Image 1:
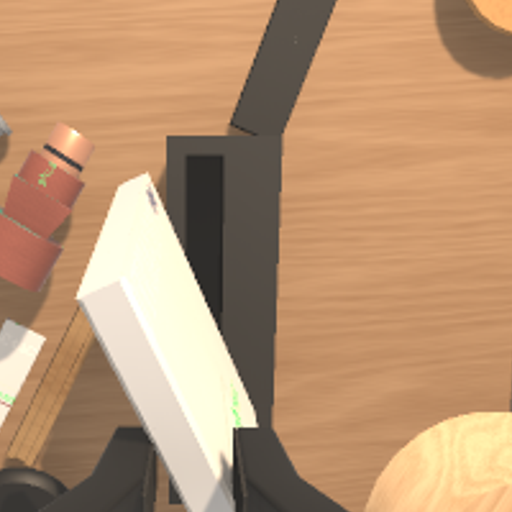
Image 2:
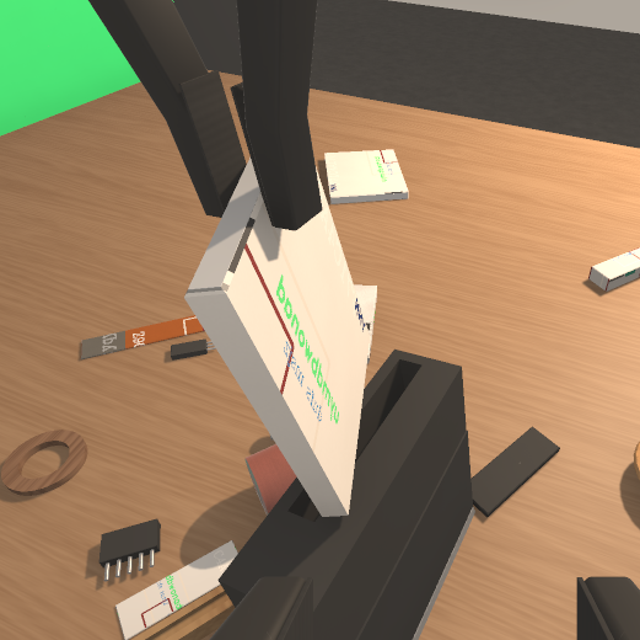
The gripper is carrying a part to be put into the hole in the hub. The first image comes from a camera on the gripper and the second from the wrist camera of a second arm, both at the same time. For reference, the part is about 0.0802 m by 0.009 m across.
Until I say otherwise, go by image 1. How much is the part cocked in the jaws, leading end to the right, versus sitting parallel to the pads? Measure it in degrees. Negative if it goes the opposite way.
-1

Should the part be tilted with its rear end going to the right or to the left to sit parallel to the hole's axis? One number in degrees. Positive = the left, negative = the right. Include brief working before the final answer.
Leading end at (190, 304)
50 mm back along its center line: (193, 367)
If it were straight, that would be at (189, 337)
The difference has a component of 3.7 px to the right
At about 4.1 px/mm, that's 3.7 / 4.1 = 0.9 mm
Its rear end leans asin(0.9 / 50) = 1° that way, so its leading end points to the left
So: 1

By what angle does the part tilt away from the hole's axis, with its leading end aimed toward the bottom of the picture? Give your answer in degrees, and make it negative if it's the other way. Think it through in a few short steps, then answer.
Leading end at (190, 304)
50 mm back along its center line: (193, 367)
If it were straight, that would be at (189, 337)
The difference has a component of 30.5 px toward the bottom of the picture
At about 4.03 px/mm, that's 30.5 / 4.03 = 7.6 mm
Its rear end leans asin(7.6 / 50) = 9° that way, so its leading end points toward the top of the picture
So: -9

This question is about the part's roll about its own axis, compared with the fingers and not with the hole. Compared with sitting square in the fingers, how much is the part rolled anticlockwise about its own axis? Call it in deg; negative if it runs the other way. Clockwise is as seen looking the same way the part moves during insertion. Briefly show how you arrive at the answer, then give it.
Across its leading end, its midline runs from (180, 309) to (201, 300)
Square in the fingers, that would run from (179, 304) to (202, 304)
So it's rolled about 24° anticlockwise
So: 24

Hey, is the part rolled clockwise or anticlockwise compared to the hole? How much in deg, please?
anticlockwise, 24°

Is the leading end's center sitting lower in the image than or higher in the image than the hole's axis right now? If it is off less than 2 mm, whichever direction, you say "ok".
ok

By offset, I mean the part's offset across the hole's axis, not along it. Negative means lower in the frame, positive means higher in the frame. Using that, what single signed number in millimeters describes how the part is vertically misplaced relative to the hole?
-1.4 mm

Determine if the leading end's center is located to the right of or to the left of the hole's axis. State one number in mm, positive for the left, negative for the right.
3.9

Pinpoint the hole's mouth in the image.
(203, 296)

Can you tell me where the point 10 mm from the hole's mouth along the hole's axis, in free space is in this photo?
(204, 301)

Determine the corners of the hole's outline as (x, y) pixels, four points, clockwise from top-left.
(185, 155), (224, 154), (220, 424), (185, 424)

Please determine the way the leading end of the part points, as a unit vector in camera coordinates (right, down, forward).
[0.00, -0.45, 0.89]

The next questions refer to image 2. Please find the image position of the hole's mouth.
(363, 428)

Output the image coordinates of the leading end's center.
(350, 416)

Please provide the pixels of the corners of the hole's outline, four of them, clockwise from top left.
(399, 359), (422, 365), (314, 522), (287, 511)

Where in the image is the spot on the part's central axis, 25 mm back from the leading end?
(333, 377)

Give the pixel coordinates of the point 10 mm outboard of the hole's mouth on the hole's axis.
(359, 411)

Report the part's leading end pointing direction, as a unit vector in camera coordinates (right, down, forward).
[0.12, 0.70, 0.70]

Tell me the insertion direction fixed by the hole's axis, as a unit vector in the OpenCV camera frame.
[0.07, 0.80, 0.60]

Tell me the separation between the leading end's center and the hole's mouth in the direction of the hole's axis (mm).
6.9 mm

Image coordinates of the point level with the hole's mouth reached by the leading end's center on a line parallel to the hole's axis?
(353, 428)

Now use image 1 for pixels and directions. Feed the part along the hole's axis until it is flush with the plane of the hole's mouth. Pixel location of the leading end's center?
(191, 301)
